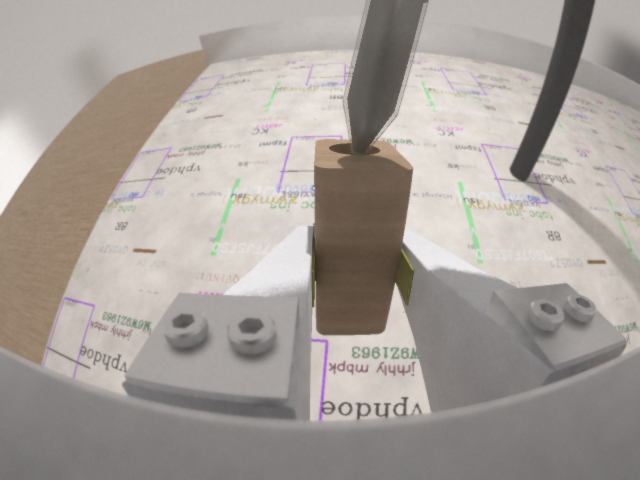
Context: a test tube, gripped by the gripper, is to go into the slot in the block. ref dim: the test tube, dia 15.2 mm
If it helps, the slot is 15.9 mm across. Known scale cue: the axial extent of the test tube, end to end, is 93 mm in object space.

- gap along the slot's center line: 0.5 mm
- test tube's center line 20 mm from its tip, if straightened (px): (360, 82)
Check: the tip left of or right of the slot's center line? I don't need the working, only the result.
right
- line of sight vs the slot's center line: 76.8 degrees
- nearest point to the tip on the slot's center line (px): (354, 146)
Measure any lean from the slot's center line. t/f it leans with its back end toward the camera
true
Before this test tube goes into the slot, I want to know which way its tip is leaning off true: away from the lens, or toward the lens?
Away from the lens
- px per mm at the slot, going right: 3.2
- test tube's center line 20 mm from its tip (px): (375, 85)
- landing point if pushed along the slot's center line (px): (357, 155)
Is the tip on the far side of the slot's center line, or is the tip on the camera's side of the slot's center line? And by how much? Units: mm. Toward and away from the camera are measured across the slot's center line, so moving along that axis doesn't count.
8.7 mm to the camera's side
